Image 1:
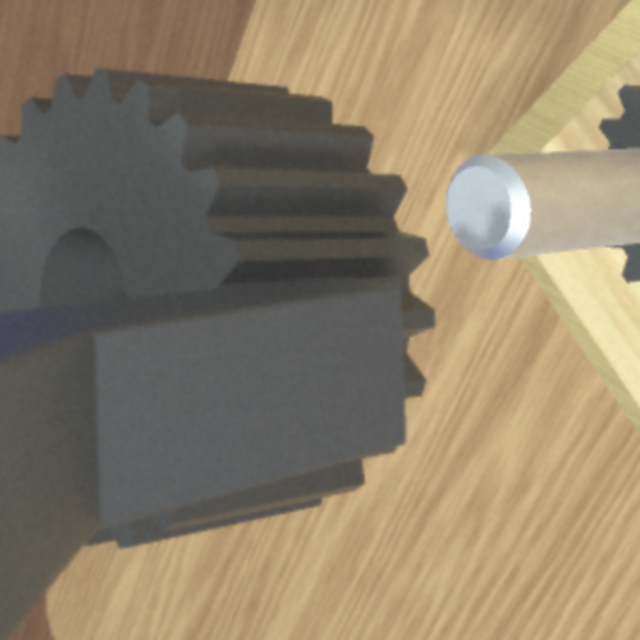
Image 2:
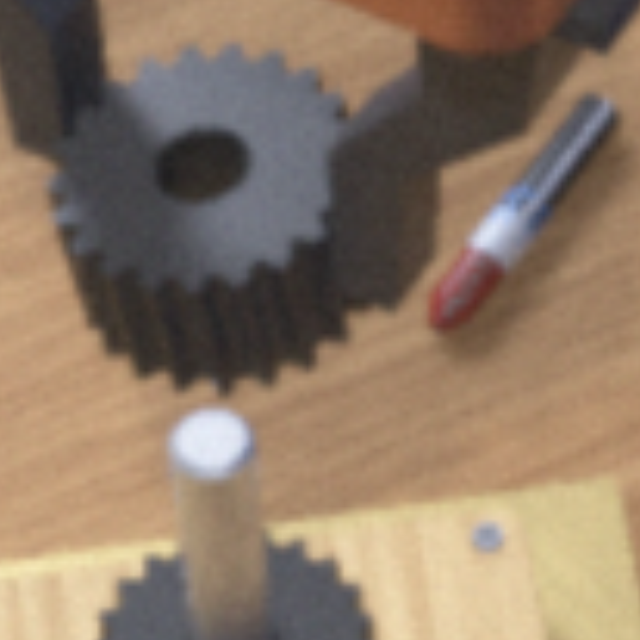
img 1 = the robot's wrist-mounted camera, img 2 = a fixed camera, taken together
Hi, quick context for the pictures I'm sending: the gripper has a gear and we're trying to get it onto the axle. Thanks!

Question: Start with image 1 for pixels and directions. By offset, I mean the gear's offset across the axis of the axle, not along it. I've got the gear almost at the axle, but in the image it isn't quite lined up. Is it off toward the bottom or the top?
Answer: bottom
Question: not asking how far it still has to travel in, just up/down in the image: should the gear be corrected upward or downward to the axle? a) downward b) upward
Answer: b
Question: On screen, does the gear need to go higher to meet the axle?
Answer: Yes
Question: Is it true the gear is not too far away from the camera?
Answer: No
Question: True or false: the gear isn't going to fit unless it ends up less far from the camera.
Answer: True
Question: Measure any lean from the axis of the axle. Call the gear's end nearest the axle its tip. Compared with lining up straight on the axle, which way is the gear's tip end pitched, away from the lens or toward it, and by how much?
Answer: Away from the lens, 5°
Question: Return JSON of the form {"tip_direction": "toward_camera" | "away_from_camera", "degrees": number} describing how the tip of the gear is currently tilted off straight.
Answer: {"tip_direction": "away_from_camera", "degrees": 5}
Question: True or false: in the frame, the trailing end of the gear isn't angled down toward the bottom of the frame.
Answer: True
